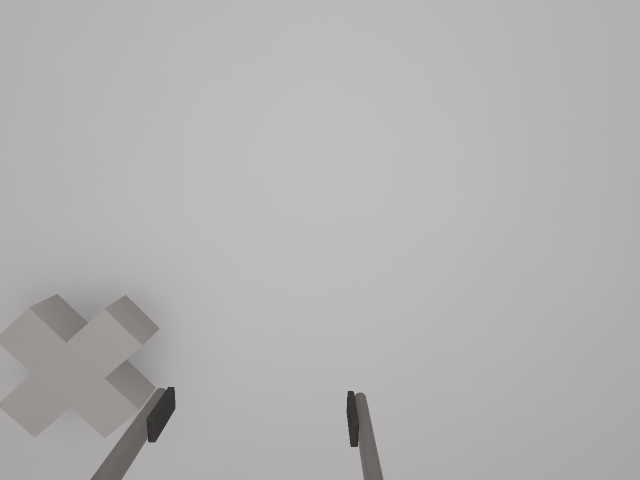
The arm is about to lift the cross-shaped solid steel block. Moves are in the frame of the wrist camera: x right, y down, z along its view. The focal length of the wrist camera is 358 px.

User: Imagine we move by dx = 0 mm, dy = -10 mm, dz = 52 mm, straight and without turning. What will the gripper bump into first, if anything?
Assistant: The table

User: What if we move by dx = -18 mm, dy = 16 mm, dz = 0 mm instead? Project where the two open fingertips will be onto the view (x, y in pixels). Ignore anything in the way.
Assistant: (127, 440) and (299, 444)

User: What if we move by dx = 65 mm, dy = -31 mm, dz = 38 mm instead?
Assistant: (342, 298) and (475, 302)

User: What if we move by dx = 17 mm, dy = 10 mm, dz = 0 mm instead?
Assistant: (220, 424) and (391, 428)

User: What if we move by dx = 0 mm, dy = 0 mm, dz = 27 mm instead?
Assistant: (199, 370) and (342, 374)

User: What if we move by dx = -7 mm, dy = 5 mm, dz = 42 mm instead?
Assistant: (196, 370) and (326, 373)
